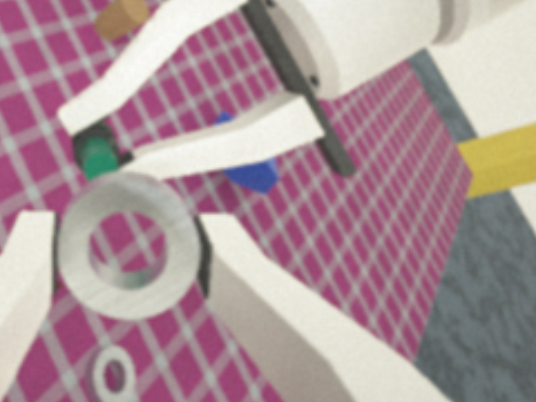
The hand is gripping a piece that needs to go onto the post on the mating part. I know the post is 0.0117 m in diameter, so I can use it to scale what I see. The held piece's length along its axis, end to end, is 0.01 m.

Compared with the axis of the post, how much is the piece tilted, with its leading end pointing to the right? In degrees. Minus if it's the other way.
5
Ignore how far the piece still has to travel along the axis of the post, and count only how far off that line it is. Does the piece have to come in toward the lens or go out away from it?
in
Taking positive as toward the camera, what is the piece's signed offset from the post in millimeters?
-13 mm
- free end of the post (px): (100, 169)
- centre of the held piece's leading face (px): (126, 235)
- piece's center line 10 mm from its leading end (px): (127, 250)
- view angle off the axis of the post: 14°
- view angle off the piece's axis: 22°
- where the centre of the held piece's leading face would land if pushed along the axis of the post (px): (118, 205)
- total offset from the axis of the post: 14 mm
